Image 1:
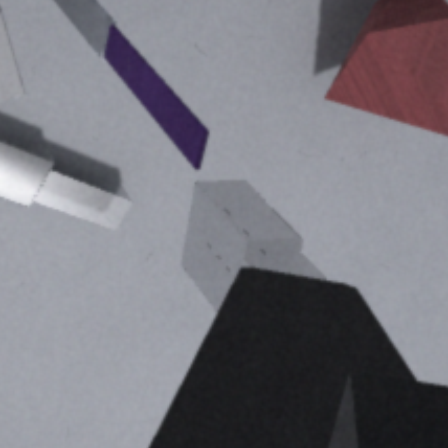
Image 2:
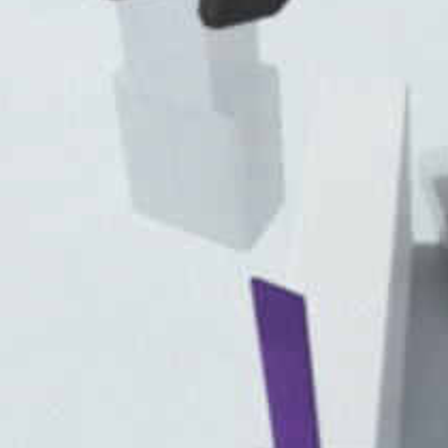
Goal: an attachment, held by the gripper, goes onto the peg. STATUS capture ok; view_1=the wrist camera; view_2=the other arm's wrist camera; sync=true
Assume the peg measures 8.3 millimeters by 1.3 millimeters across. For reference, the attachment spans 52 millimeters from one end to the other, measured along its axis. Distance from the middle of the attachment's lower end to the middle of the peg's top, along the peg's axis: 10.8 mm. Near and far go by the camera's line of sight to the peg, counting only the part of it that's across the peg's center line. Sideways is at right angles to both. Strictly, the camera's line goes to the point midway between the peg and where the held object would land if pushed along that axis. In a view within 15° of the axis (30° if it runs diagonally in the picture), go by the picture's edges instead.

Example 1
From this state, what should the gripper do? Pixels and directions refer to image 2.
Tilt the attachment's back end 2° left, pivoting on its leading end. Twist it 3° clockwise, as seen from its back end. Shift the attachment 7.2 mm right and 5.7 mm towards the camera. Then push it straight on.
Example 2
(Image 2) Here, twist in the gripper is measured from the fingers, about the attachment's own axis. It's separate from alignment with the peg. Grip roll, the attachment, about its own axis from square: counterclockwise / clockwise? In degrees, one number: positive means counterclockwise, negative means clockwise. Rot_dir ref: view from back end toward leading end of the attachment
0
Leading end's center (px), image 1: (213, 223)
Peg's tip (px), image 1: (201, 150)
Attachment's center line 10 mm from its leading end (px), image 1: (236, 250)
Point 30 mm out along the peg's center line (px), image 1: (273, 234)
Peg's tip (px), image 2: (277, 289)
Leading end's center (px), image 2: (209, 206)
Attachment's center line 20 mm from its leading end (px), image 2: (196, 85)
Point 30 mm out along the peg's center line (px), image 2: (255, 111)
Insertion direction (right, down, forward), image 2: [0.07, 0.79, 0.61]
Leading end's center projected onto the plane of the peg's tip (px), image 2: (218, 265)
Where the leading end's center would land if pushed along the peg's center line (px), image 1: (190, 194)
